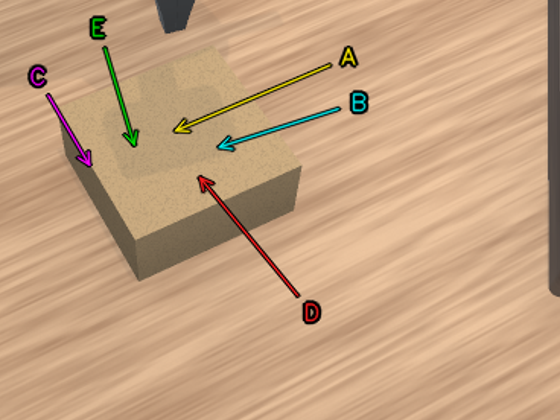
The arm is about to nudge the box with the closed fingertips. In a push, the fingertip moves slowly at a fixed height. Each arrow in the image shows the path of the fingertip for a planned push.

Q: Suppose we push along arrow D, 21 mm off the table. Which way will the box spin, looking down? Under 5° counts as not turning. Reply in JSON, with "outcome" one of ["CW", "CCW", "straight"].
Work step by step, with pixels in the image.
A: The push goes from (297, 295) to (200, 178).
In the image, it goes mostly up.
The center of mass is at (176, 159). Projected to the push's height, it's at (176, 151).
The push's line passes through the center of mass.
Pushing up, through the center of mass, slides it with almost no turn.
Answer: {"outcome": "straight"}
